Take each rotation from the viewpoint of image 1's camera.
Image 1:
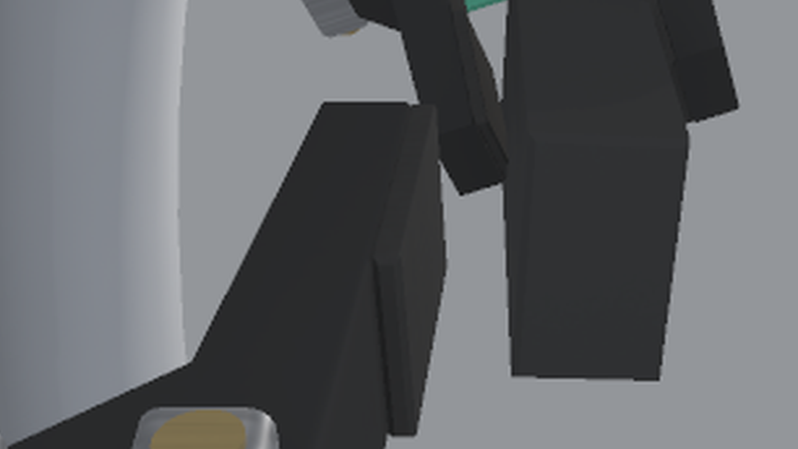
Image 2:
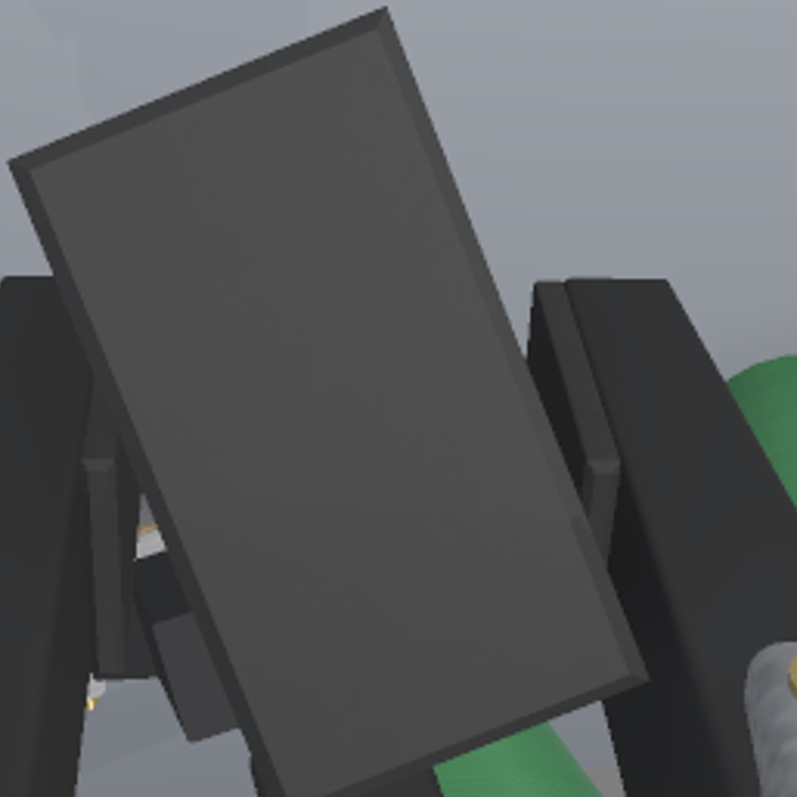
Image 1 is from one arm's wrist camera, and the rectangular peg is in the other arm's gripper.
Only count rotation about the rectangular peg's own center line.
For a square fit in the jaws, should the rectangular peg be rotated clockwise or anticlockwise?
Anticlockwise

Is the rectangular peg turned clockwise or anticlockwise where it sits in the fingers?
Clockwise
